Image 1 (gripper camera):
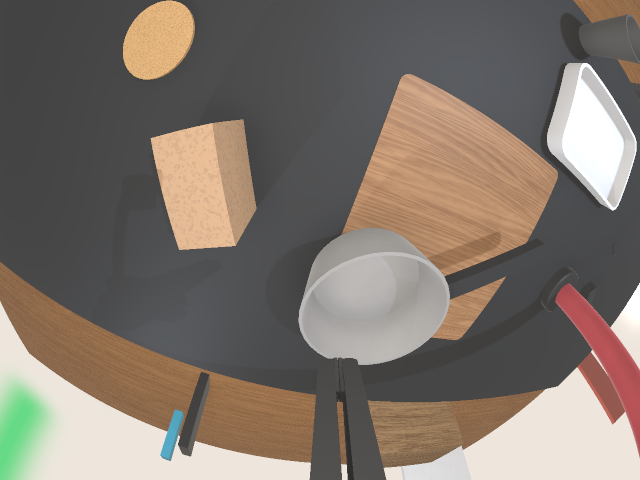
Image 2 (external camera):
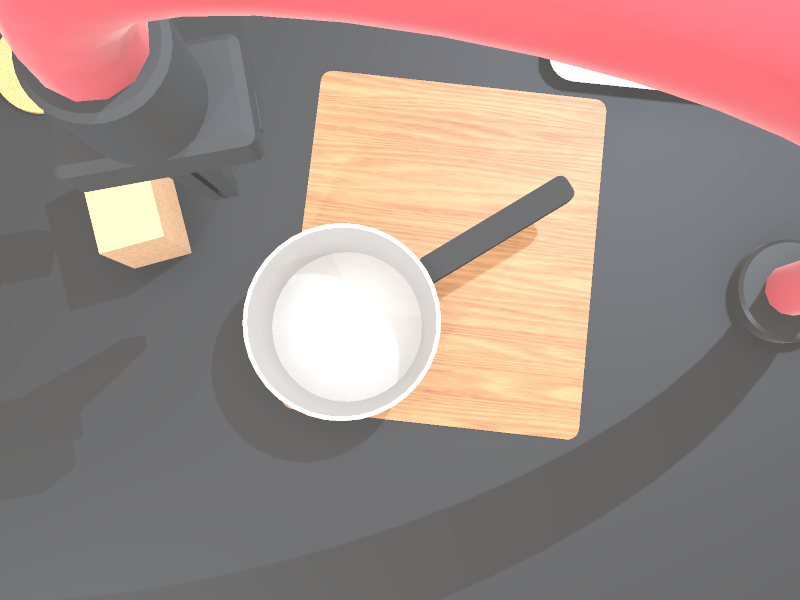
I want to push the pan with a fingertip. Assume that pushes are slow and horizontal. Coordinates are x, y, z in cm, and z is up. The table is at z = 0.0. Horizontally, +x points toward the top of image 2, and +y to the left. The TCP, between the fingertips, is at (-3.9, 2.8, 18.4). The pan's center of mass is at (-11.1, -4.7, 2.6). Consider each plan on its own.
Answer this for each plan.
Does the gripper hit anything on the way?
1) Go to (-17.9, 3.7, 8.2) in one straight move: No.
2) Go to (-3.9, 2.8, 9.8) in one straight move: No.
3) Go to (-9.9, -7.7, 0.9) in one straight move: No.
